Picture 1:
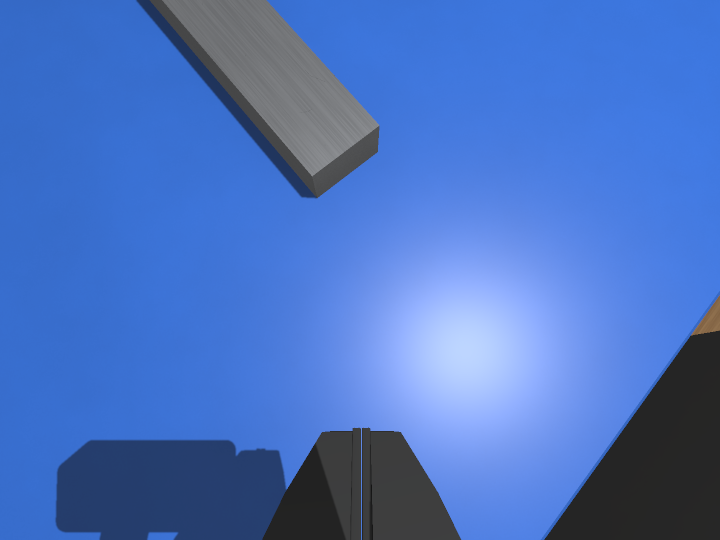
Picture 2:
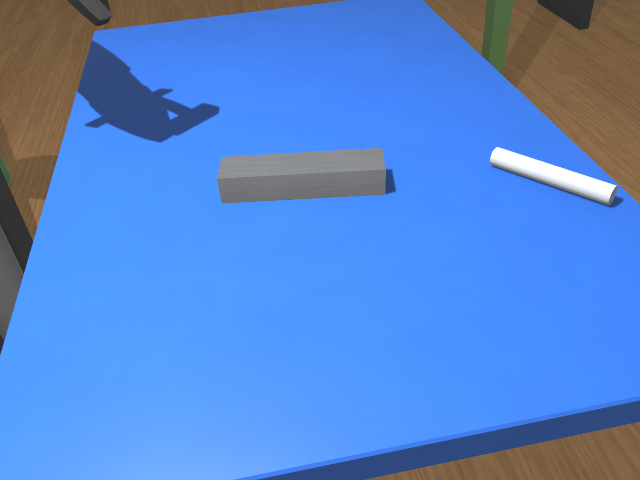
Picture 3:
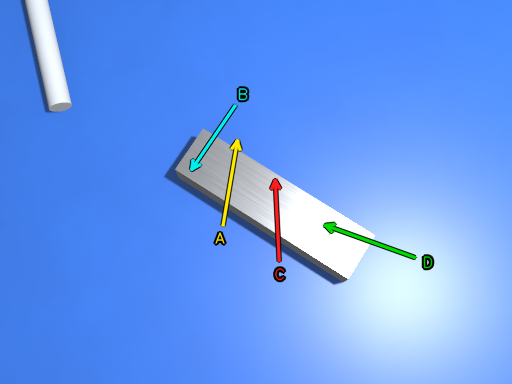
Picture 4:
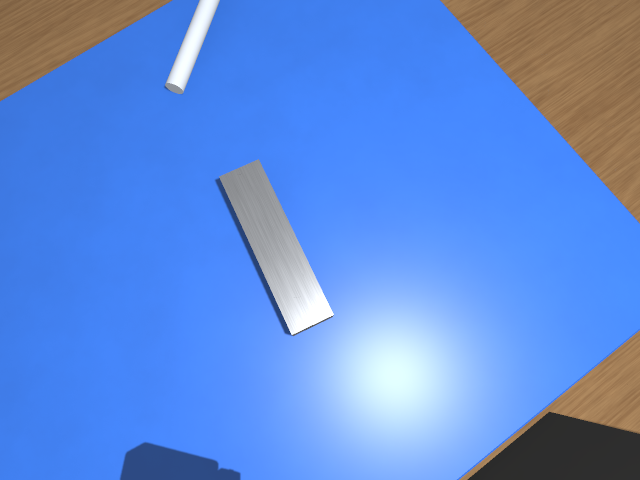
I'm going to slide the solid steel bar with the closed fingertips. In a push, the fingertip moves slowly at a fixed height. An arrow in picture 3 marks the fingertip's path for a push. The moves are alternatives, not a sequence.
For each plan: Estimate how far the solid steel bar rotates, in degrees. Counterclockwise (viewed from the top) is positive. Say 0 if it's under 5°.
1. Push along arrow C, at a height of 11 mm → 22
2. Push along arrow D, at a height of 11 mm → 0
